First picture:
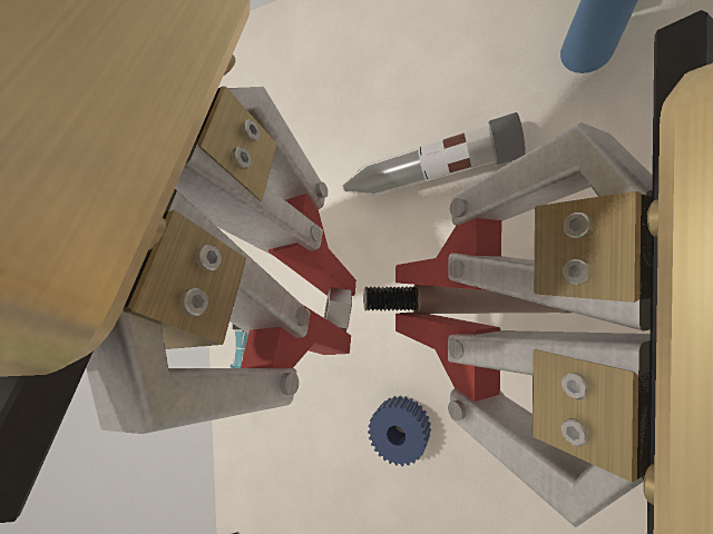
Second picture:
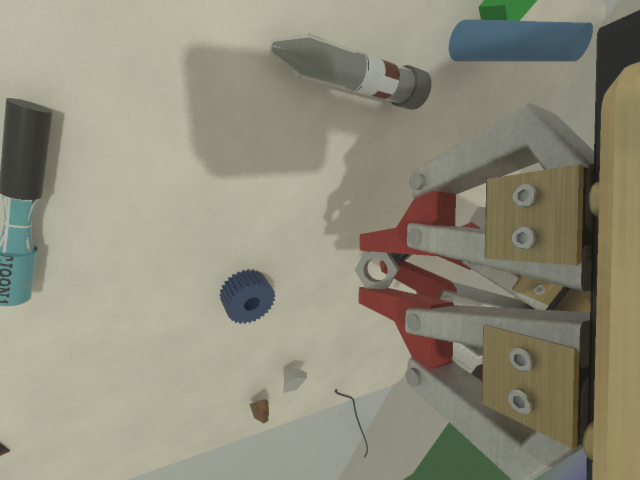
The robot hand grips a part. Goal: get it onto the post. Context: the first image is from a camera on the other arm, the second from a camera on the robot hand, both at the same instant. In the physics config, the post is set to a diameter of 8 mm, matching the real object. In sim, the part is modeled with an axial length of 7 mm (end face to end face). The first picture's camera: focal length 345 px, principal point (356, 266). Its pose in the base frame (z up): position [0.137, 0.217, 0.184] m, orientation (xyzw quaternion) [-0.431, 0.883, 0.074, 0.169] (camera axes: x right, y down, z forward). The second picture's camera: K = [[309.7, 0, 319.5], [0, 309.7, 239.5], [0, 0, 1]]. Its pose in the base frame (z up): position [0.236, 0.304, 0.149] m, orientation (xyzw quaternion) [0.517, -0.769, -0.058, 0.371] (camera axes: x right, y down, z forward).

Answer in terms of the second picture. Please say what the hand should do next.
Tilt the part's rear end 6° left and 7° toward the bottom of the picture, pivoting on its leading end. Move the part 2.7 mm right and 3.9 mm toward the top of the picture. Then guide it straight on.
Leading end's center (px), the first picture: (347, 313)
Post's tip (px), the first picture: (364, 298)
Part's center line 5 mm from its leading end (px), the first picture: (332, 311)
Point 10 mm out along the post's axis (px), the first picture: (332, 298)
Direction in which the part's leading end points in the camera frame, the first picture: [0.98, 0.17, 0.14]
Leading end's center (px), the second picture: (378, 268)
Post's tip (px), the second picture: (390, 256)
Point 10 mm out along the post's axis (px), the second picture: (382, 261)
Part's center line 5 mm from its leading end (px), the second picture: (376, 269)
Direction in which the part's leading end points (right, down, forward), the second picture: [0.36, 0.00, 0.93]
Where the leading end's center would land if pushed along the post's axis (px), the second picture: (382, 265)
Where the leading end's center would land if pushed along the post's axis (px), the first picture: (364, 313)

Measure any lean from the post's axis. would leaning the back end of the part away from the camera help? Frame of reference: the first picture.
yes

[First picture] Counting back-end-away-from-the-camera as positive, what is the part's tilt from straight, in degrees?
-3 degrees
